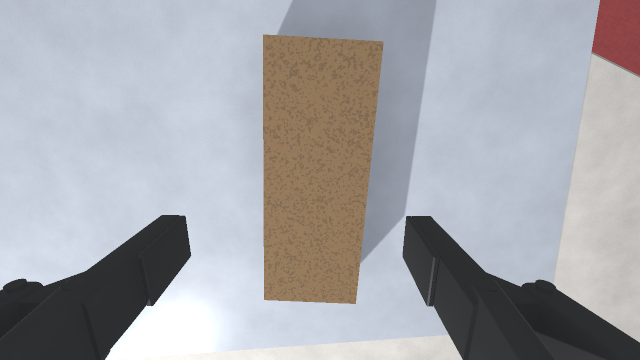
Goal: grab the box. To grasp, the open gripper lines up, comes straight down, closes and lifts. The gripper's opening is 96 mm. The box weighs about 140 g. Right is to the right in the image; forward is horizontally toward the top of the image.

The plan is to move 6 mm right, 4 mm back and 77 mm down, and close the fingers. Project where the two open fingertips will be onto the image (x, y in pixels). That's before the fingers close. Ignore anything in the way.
(244, 189) and (382, 189)

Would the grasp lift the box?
No

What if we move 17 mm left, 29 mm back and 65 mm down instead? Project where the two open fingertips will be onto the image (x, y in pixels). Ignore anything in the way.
(209, 229) and (350, 229)

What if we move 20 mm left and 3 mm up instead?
(140, 239) and (359, 240)

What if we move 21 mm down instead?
(206, 216) and (392, 216)

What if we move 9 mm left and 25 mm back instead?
(177, 282) and (381, 283)

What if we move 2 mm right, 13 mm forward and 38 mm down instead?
(217, 182) and (390, 183)

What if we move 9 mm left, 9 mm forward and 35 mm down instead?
(196, 190) and (370, 191)

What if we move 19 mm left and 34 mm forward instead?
(131, 163) and (364, 163)
